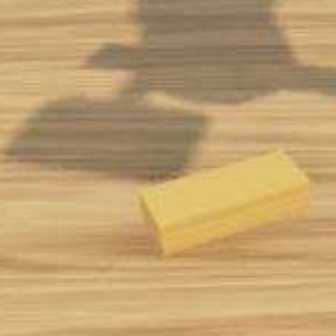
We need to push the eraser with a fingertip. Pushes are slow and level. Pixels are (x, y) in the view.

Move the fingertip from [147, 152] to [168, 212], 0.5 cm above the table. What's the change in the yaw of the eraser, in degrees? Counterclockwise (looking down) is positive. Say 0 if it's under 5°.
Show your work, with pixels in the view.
In the view, it goes mostly down.
The center of mass is at [226, 199].
The push's line passes left of the center of mass.
Pushing down, left of the center of mass, turns it counterclockwise.
Answer: 29
